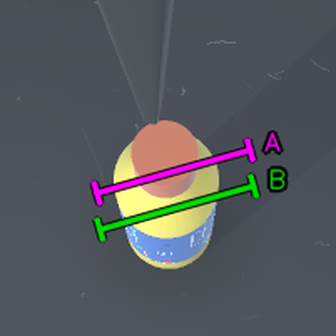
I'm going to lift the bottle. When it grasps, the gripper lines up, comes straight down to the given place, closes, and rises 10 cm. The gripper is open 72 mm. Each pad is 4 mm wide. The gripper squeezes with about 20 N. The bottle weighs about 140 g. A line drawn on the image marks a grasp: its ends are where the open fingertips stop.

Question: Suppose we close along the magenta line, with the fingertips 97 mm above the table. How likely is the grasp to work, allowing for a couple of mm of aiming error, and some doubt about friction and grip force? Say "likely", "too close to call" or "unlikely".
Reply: likely
